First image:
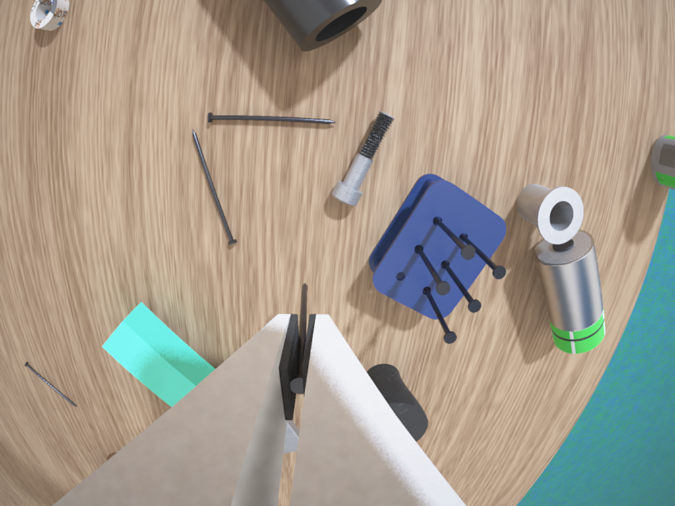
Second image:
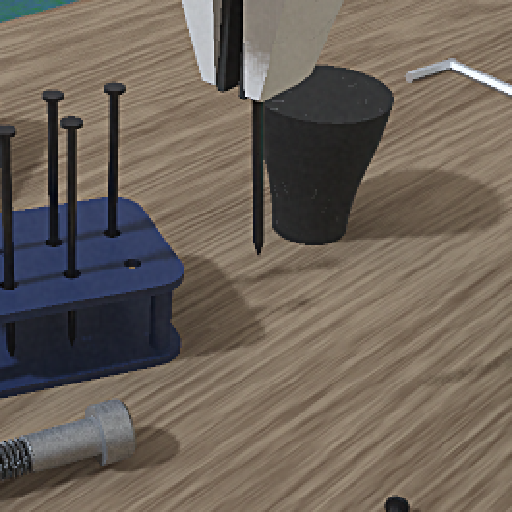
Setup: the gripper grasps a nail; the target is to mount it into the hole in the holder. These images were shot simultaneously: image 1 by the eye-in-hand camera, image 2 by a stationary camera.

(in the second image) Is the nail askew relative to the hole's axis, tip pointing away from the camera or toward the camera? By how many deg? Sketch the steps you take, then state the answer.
Tip at (258, 255)
30 mm back along its center line: (257, 118)
If it were straight, that would be at (269, 119)
The difference has a component of 0.7 px away from the camera
At about 2.28 px/mm, that's 0.7 / 2.28 = 0.3 mm
Its back end leans asin(0.3 / 30) = 1° that way, so its tip points toward the camera
Final answer: toward, 1 degree
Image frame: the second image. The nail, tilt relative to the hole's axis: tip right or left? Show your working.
Tip at (258, 255)
30 mm back along its center line: (257, 118)
If it were straight, that would be at (269, 119)
The difference has a component of 12.0 px left
At about 5.32 px/mm, that's 12.0 / 5.32 = 2.3 mm
Its back end leans asin(2.3 / 30) = 4° that way, so its tip points right
Final answer: right
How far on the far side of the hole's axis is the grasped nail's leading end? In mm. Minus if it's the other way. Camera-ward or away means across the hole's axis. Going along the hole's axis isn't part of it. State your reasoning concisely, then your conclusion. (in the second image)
The second image: tip at (258, 255), hole at (132, 263)
The first image: tip at (304, 283), hole at (400, 276)
Let g be the gap along the axis, d the offset away from the second image's camera, and s the offset to the right in the second image
s ≈ 26.7 mm
In the second image it looks 2.0 mm out along the axis: 0.85 g + 0.53 d - 0.03 s = 2.0
In the first image it looks -10.4 mm out along the axis: 0.44 g + 0.87 d + 0.21 s = -10.4
Solving: g = 21.6 mm, d = -29.3 mm
Final answer: -29.3
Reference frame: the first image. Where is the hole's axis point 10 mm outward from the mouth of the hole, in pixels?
(404, 286)
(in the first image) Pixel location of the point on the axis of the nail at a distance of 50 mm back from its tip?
(301, 365)
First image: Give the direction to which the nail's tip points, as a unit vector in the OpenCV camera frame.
[-0.07, -0.31, 0.95]
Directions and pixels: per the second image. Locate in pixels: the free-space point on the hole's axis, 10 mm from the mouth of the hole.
(133, 225)
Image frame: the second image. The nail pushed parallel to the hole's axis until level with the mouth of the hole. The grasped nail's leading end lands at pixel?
(251, 344)
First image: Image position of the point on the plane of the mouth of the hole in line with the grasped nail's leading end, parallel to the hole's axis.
(309, 261)
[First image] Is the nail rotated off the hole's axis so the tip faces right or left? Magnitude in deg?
left, 4 degrees
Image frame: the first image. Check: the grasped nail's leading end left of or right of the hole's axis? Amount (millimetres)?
left, 37.5 mm
